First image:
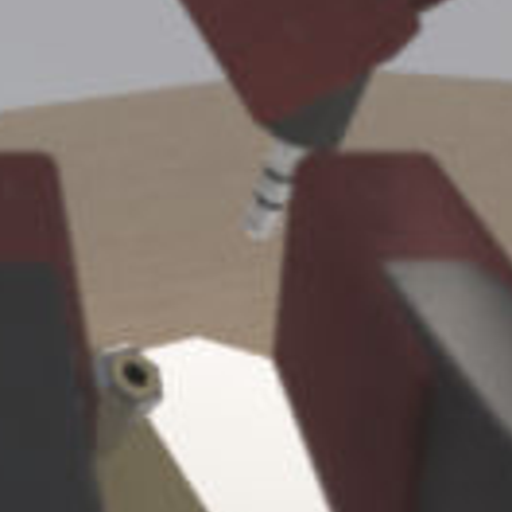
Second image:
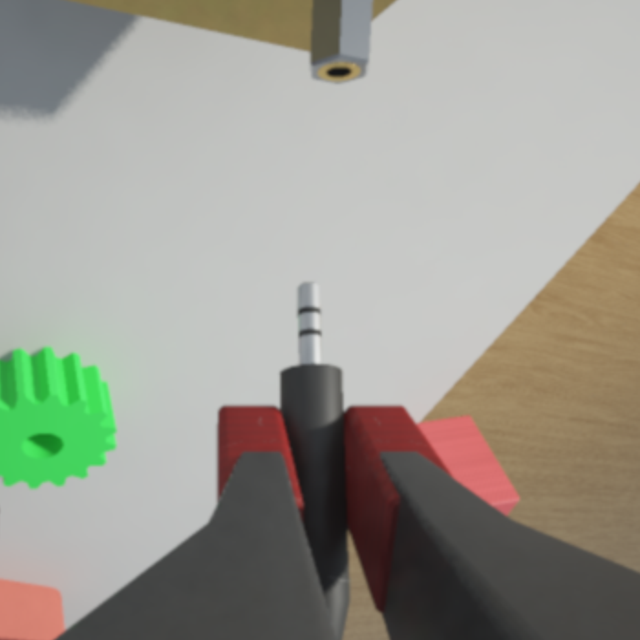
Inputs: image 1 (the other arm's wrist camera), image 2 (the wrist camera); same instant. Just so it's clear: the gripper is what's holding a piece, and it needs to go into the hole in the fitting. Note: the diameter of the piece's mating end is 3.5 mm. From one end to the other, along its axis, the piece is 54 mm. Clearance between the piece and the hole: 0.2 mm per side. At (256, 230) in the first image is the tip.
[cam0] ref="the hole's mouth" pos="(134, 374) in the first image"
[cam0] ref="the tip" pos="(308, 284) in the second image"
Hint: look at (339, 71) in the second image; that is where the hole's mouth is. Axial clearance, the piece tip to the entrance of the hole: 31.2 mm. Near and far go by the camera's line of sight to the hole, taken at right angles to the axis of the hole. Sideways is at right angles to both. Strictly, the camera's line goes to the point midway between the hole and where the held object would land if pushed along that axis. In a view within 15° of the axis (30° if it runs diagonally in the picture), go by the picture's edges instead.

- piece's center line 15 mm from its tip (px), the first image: (303, 117)
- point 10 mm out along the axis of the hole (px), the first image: (176, 330)
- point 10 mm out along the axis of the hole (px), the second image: (335, 142)
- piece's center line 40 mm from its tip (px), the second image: (315, 548)
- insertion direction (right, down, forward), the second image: [0.03, -0.99, -0.13]
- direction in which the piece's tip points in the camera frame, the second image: [0.00, -0.99, 0.17]
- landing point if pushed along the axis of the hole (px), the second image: (318, 68)
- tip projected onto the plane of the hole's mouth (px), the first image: (116, 382)
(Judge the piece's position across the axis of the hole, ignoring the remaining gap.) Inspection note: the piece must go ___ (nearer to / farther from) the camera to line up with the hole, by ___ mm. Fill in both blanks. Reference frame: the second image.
Farther from, 1.5 mm
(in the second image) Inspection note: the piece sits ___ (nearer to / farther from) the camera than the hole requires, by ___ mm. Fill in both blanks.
Nearer to, 1.5 mm
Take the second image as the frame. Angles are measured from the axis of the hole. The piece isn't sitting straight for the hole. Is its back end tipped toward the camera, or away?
Toward
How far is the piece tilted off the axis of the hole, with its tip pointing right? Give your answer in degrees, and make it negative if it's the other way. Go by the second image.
-4
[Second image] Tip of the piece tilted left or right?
Left
